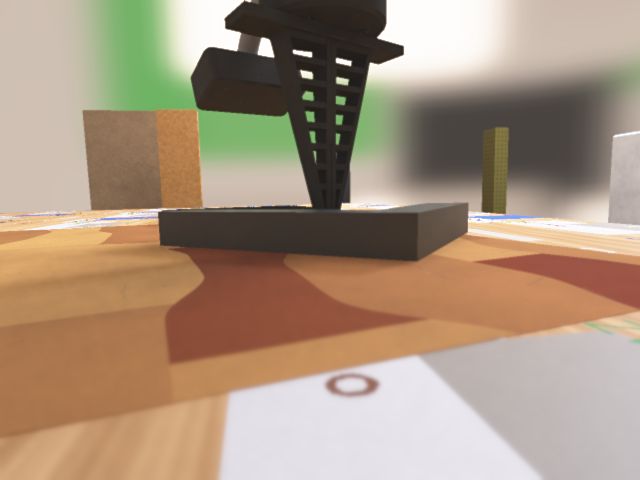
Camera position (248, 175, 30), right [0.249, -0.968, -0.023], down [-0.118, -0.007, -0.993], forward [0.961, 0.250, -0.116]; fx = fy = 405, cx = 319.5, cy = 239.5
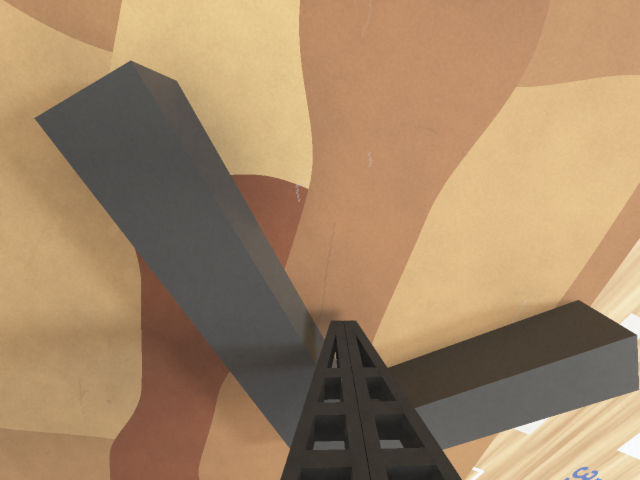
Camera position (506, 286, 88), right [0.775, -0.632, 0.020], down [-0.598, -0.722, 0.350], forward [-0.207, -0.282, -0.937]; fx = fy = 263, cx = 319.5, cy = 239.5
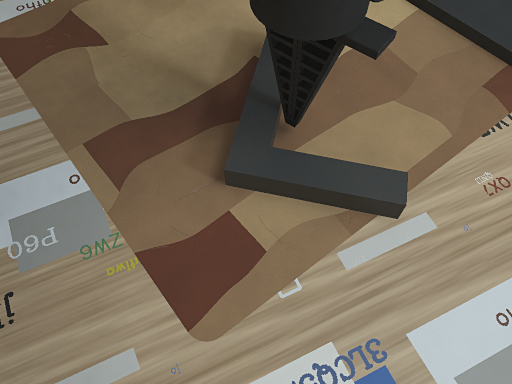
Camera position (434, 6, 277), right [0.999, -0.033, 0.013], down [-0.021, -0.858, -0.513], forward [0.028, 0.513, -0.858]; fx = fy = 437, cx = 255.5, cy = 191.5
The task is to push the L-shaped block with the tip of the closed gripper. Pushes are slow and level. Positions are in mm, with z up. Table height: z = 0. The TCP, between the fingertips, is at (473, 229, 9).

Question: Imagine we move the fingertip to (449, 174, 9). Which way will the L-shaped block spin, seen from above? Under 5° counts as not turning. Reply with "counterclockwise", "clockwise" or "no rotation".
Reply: no rotation

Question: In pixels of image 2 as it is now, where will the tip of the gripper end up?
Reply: (375, 434)

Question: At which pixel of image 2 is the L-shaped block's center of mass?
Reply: (352, 348)
